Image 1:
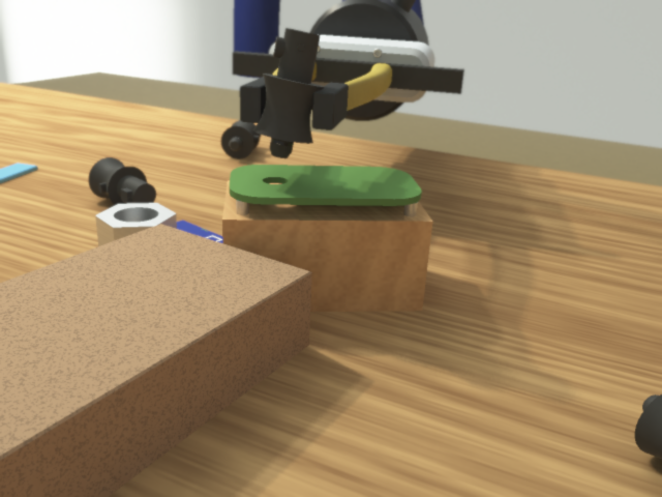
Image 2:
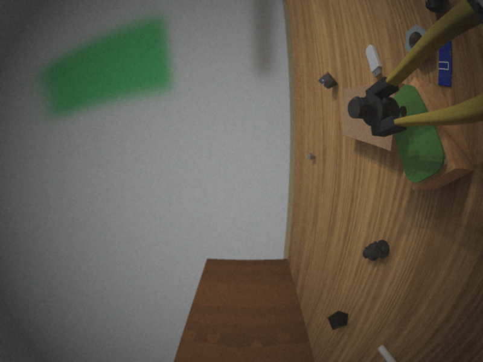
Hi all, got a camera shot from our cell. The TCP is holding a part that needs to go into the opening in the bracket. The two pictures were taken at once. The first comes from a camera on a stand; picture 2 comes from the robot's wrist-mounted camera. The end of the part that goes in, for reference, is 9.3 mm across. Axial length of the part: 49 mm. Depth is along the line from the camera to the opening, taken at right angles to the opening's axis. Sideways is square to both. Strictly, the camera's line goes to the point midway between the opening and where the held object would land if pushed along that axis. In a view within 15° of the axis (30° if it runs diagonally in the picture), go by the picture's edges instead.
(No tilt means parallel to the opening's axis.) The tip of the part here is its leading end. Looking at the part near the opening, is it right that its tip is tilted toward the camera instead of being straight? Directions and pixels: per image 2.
No

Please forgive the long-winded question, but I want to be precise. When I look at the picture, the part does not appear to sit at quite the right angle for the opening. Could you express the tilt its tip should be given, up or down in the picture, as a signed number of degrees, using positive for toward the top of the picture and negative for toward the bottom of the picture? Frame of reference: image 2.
-3°

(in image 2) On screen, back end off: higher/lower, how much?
Lower, 3°

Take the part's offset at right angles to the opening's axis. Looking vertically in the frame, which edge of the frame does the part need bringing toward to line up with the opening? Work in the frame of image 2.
The top edge
